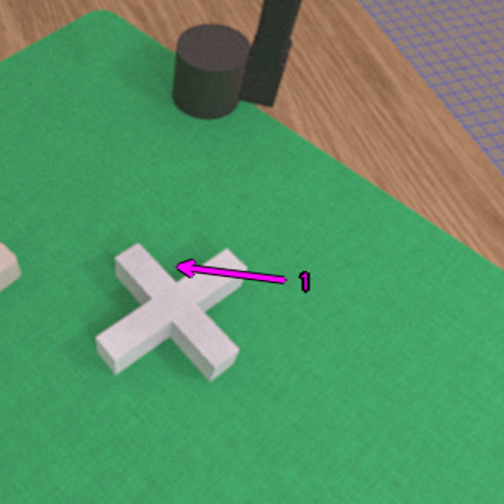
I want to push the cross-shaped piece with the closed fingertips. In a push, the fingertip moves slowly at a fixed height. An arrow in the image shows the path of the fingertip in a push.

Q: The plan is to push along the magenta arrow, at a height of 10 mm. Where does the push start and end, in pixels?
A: From (283, 280) to (180, 266)

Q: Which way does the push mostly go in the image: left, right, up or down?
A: left

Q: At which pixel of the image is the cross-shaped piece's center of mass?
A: (172, 309)

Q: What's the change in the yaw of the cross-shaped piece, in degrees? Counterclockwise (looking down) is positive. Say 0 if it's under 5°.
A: 36
